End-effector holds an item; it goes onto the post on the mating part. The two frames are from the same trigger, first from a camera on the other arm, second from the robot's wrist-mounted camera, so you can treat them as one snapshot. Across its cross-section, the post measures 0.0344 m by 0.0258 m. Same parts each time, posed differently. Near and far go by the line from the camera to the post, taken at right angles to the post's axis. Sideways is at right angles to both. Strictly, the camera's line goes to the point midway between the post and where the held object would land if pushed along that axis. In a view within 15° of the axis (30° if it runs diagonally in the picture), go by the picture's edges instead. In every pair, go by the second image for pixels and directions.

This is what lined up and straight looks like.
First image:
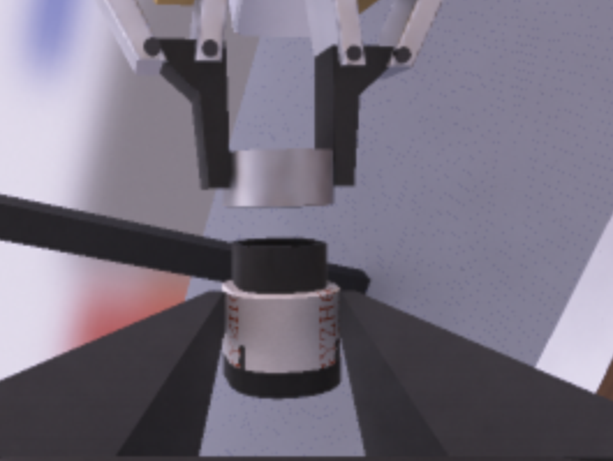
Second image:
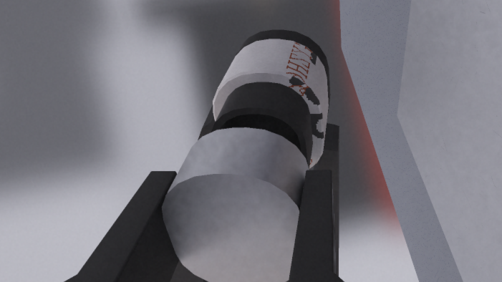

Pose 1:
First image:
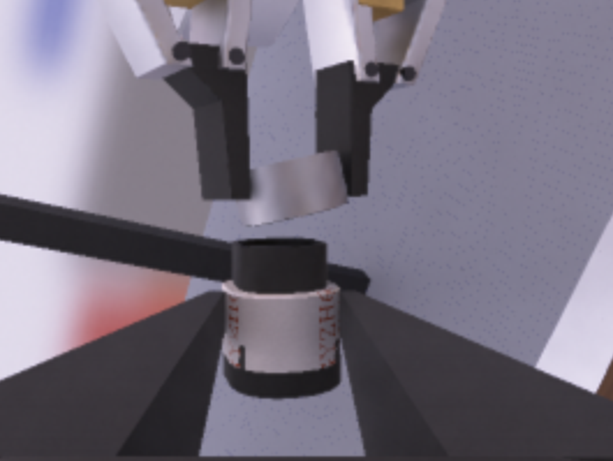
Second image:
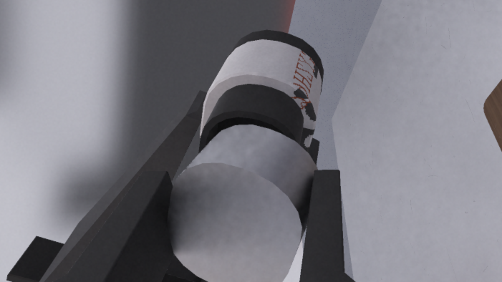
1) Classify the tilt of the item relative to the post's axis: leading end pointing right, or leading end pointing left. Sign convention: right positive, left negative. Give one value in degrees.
12

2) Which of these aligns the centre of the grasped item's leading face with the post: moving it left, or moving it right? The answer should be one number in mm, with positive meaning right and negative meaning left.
-5.0
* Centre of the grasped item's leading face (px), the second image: [258, 188]
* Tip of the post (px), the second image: [246, 162]

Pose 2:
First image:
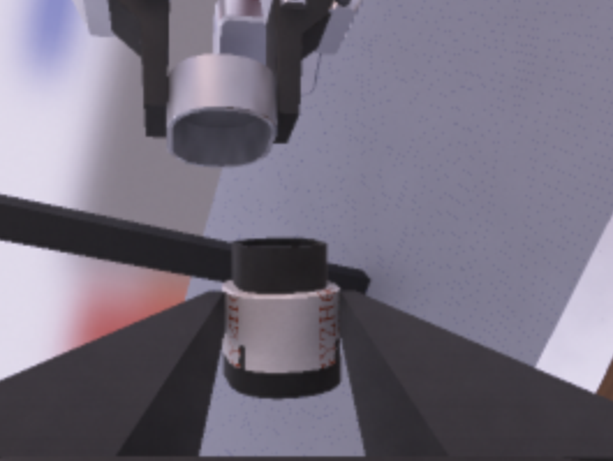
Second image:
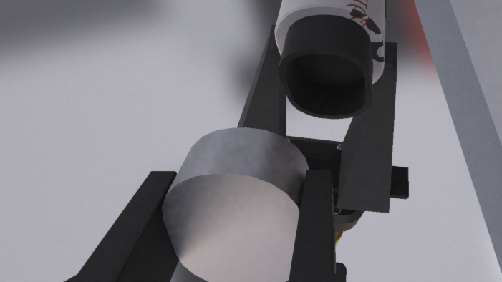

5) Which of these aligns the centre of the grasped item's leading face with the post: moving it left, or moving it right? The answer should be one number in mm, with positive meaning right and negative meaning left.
15.1
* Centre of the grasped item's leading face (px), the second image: [252, 186]
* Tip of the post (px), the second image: [326, 87]
